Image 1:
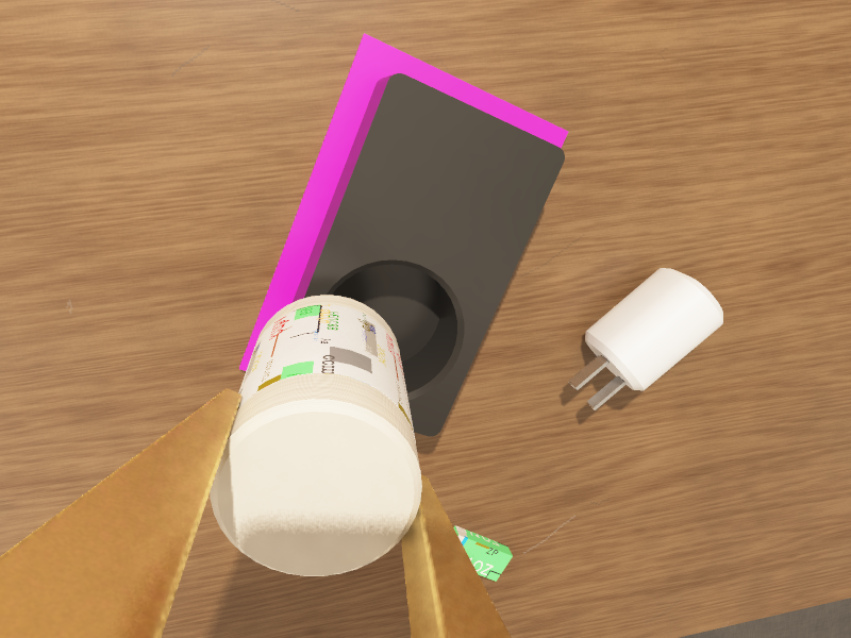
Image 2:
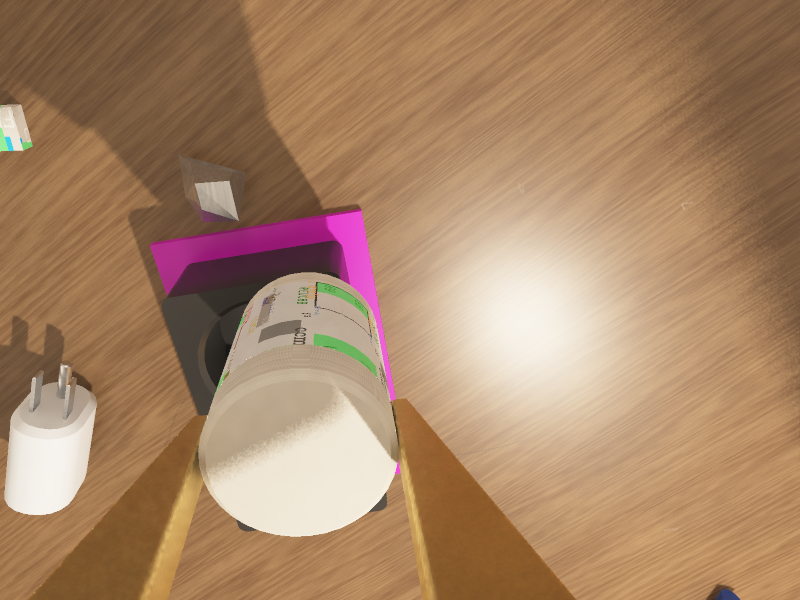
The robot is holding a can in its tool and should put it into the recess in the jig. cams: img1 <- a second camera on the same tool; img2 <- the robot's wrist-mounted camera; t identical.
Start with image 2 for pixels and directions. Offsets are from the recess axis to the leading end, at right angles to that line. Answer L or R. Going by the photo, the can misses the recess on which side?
R
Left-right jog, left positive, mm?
12 mm
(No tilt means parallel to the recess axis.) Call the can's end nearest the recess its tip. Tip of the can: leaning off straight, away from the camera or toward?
Away
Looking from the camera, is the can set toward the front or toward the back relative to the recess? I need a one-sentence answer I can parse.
It is set toward the front.
